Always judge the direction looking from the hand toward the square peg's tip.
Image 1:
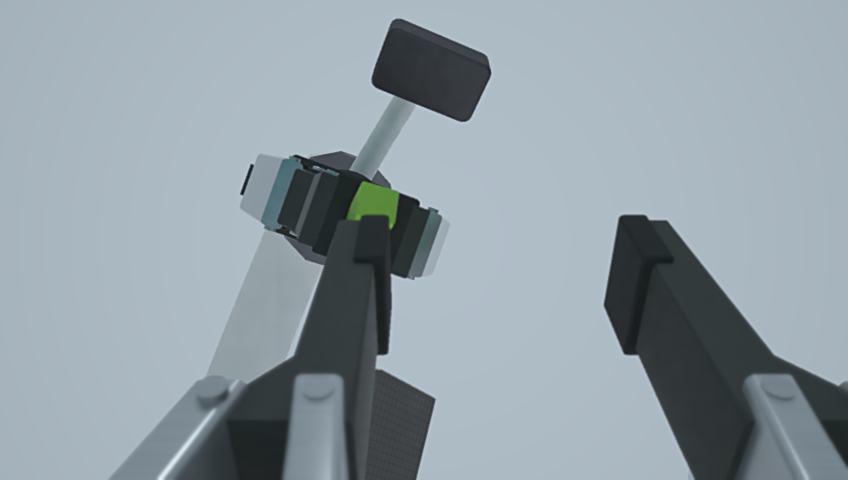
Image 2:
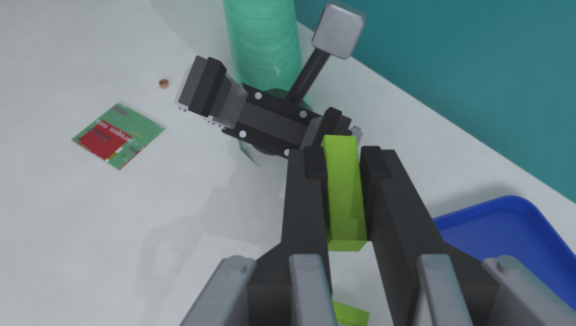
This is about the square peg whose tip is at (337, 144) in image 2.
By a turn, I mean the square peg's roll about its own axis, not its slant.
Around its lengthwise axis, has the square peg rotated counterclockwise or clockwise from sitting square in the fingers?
Clockwise
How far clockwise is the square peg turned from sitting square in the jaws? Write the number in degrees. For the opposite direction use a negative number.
6
